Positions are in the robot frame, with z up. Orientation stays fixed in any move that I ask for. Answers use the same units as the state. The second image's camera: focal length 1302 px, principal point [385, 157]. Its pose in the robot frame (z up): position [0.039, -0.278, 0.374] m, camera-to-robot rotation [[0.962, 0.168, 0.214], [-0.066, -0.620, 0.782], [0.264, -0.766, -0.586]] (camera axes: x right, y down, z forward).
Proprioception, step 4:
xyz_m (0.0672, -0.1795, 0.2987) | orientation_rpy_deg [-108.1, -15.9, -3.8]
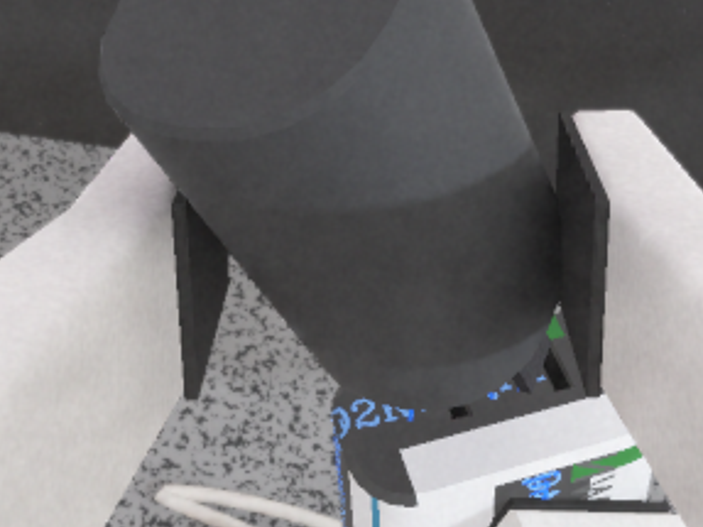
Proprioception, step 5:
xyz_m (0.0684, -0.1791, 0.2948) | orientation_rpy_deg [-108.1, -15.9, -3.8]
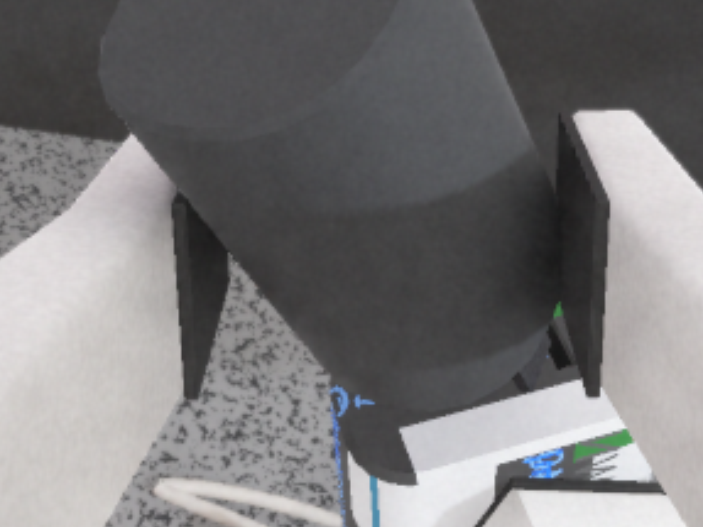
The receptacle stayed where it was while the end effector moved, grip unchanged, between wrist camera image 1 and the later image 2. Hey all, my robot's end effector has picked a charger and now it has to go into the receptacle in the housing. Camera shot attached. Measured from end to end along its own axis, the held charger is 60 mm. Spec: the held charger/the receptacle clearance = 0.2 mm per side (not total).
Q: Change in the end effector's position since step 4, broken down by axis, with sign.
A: (0.0012, 0.0004, -0.0039)
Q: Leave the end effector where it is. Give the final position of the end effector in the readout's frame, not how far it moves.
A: (0.0684, -0.1791, 0.2948)
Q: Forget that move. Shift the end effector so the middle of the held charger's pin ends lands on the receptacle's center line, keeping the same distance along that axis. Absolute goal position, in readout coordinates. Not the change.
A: (0.0712, -0.1745, 0.2961)
